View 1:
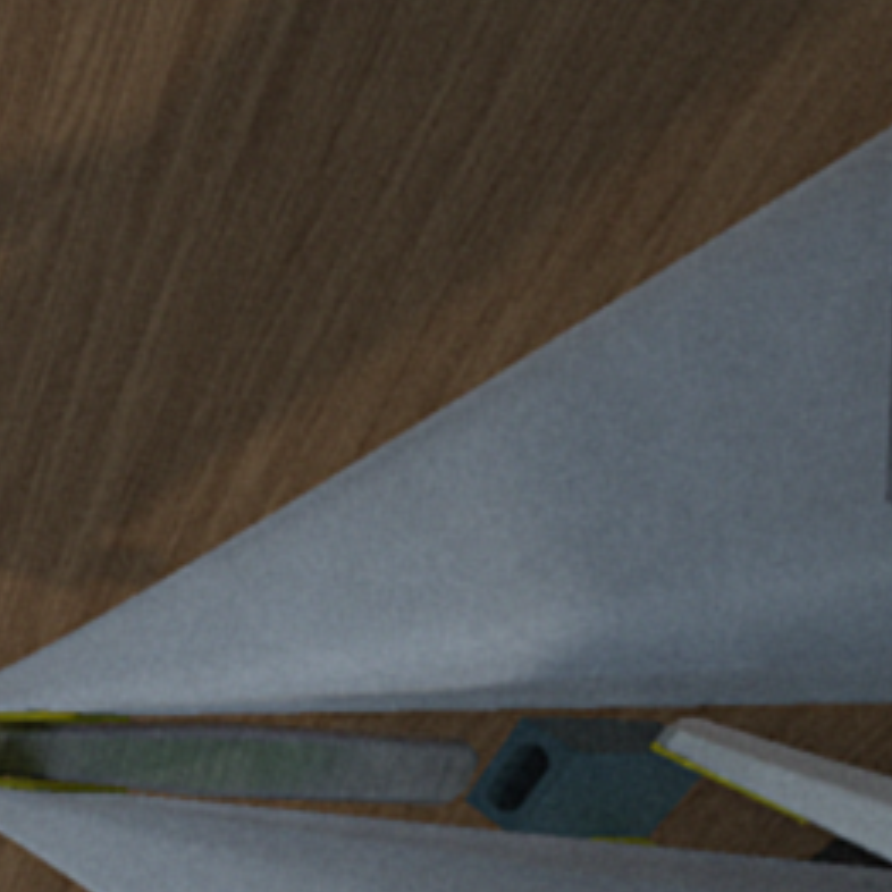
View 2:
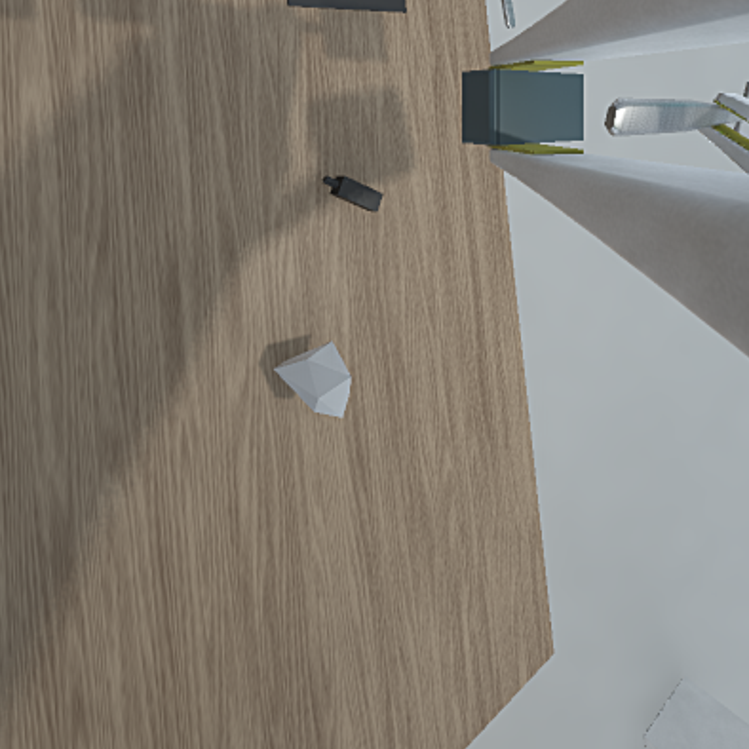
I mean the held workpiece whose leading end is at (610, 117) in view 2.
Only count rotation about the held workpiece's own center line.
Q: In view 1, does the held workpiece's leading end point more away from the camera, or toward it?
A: away
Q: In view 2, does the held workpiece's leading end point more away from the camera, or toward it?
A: toward
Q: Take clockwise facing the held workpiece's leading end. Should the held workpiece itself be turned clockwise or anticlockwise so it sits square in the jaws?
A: clockwise
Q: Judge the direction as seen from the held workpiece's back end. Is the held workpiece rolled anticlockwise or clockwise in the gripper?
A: clockwise
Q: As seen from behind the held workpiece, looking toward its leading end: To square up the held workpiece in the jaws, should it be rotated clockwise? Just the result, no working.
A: no
